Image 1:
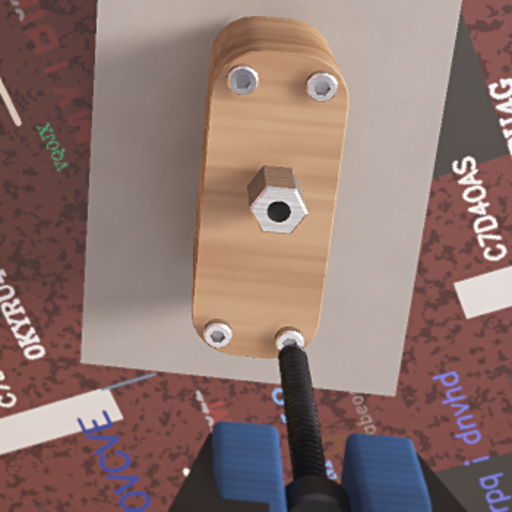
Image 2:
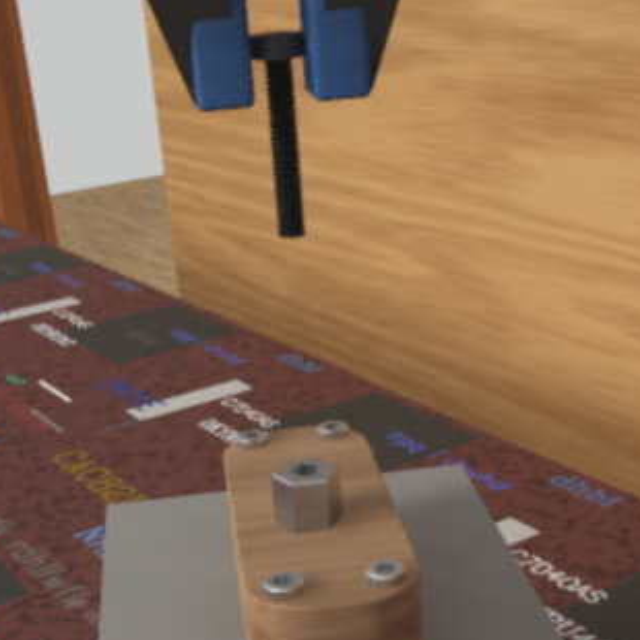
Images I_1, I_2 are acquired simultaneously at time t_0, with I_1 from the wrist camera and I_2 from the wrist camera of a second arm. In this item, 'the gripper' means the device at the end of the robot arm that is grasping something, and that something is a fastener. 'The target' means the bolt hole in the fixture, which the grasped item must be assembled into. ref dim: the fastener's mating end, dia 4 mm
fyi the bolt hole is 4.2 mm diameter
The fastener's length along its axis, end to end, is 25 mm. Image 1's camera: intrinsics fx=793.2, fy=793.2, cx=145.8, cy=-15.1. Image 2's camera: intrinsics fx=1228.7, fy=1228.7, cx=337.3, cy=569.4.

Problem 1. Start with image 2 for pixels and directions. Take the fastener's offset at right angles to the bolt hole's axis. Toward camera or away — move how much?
1.9 mm toward the camera.
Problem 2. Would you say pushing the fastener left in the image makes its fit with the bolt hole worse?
No
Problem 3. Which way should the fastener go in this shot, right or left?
It should go left.
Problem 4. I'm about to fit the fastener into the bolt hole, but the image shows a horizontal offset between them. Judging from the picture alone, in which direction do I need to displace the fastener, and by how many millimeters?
Left, 0.7 mm.
